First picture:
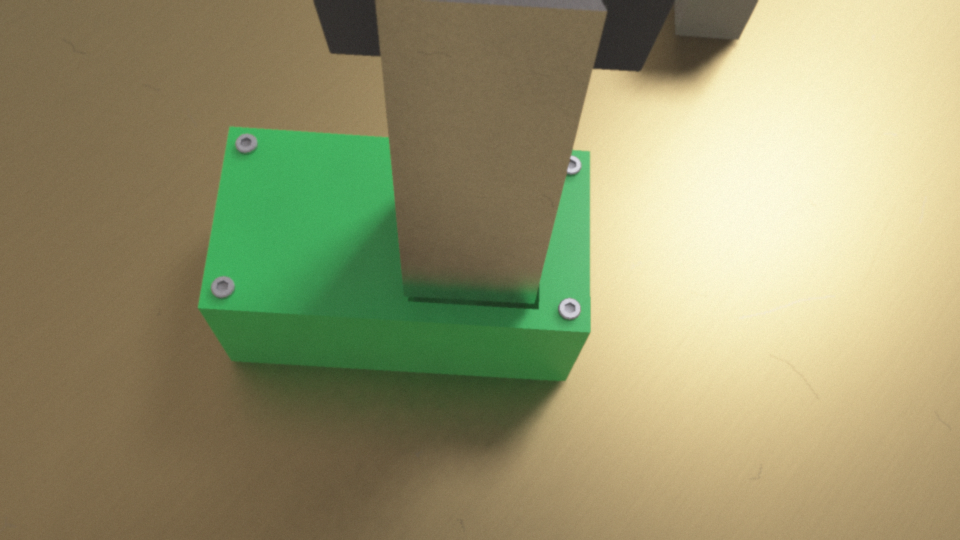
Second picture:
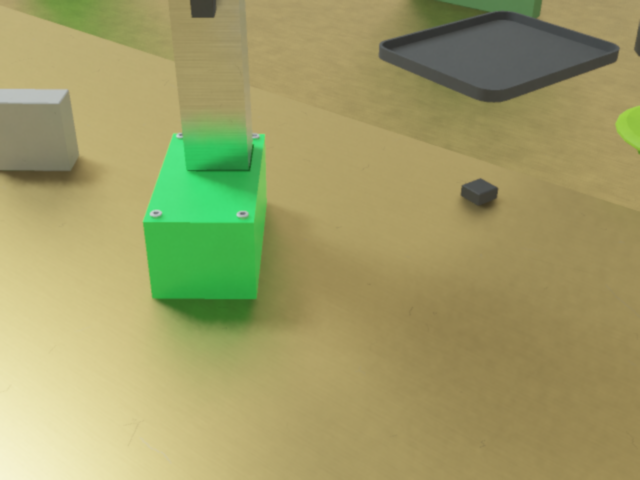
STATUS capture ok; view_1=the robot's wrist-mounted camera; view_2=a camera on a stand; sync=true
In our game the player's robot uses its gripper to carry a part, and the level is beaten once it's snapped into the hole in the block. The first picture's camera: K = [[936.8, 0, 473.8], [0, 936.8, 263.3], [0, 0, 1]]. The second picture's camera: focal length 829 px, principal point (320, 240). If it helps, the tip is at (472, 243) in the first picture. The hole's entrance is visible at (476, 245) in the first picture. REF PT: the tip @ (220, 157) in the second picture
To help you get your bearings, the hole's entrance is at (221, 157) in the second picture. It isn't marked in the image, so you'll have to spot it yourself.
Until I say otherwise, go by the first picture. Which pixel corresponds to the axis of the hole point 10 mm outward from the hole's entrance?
(478, 229)
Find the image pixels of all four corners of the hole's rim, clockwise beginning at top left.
(417, 184), (541, 193), (539, 309), (407, 301)
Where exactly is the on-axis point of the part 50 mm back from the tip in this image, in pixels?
(479, 140)
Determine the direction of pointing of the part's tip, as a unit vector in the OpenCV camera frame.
[-0.03, 0.40, 0.91]
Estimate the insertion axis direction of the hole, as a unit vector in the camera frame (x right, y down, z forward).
[-0.05, 0.39, 0.92]
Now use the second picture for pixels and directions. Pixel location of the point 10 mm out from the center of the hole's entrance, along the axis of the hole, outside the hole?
(220, 140)
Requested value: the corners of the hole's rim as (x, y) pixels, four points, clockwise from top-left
(194, 143), (254, 144), (250, 171), (186, 171)
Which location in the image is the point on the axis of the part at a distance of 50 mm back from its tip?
(213, 68)
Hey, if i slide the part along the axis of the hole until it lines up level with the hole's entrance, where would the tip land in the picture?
(220, 158)
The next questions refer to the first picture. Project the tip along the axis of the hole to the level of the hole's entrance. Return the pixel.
(471, 244)
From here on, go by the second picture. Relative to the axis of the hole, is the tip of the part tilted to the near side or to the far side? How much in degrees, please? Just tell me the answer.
Far side, 1 degree
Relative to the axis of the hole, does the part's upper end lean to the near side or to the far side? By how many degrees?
Near side, 1 degree
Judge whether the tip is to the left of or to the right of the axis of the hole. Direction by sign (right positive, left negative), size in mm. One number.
-0.5
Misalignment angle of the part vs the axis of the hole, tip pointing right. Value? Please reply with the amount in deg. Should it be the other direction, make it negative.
+1
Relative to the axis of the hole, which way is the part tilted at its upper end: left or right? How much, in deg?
Left, 1 degree
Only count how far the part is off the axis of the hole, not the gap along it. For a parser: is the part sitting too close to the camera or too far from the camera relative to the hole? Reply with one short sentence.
It is too close to the camera.
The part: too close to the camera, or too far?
Too close
